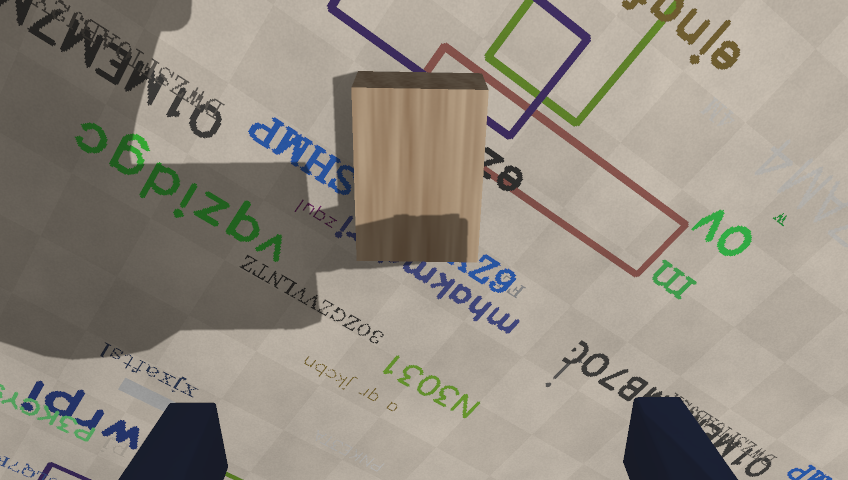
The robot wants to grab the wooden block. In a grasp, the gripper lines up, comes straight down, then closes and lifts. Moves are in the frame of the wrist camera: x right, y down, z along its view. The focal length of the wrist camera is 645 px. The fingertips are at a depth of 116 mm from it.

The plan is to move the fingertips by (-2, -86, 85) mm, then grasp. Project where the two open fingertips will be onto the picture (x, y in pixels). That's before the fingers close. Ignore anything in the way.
(301, 75) and (536, 73)

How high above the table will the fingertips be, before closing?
15 mm

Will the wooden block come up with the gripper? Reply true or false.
true
